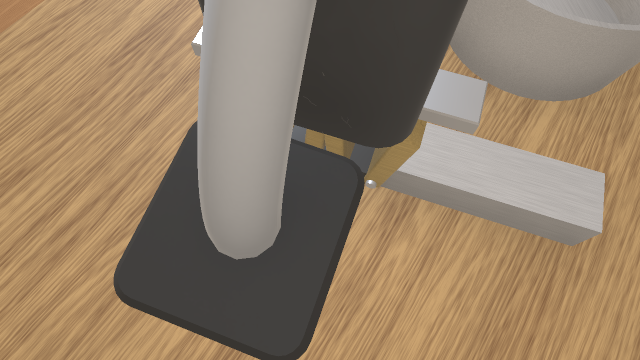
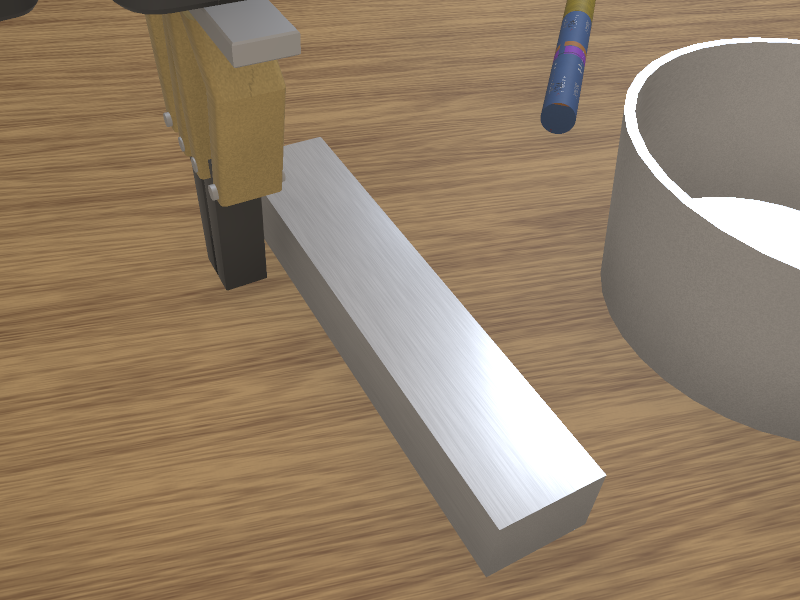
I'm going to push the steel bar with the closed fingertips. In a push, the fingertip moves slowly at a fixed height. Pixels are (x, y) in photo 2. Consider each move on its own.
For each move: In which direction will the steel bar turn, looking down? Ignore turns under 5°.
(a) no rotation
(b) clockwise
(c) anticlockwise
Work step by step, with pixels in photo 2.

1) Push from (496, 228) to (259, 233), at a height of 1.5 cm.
Center of mass: (387, 314)
Looking along the push, its line passes 3.9 cm right of the center of mass.
Pushing on the right turns it counterclockwise.
Answer: c

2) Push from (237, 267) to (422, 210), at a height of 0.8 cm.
Center of mass: (387, 314)
Looking along the push, its line passes 4.7 cm left of the center of mass.
Pushing on the left turns it clockwise.
Answer: b

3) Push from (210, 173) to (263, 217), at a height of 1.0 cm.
Center of mass: (387, 314)
The line of the push goes through the center of mass.
That leaves almost no lever to turn it.
Answer: a
